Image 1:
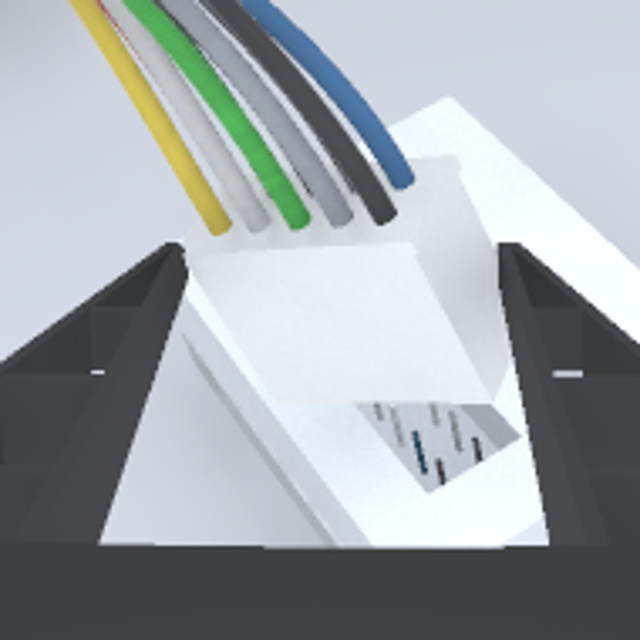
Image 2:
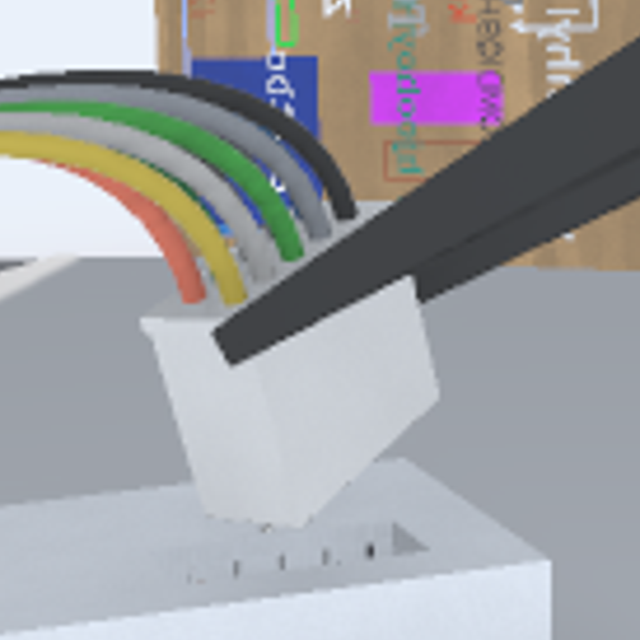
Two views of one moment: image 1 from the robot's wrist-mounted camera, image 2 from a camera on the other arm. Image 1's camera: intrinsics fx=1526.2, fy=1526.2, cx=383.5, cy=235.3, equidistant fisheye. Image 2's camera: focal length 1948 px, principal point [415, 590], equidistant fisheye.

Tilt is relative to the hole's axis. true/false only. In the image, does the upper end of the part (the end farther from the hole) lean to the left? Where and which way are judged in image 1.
true
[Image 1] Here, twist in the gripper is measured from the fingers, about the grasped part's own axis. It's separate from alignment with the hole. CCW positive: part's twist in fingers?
-23°
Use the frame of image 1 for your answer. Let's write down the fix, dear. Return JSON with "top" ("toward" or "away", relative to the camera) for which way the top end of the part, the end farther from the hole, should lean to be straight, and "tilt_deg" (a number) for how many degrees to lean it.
{"top": "toward", "tilt_deg": 10}
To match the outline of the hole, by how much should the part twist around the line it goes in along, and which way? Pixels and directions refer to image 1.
Clockwise, 38°.
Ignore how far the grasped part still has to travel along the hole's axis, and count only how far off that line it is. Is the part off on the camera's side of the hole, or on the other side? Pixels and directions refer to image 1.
the camera's side
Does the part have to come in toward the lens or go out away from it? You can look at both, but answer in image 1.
out
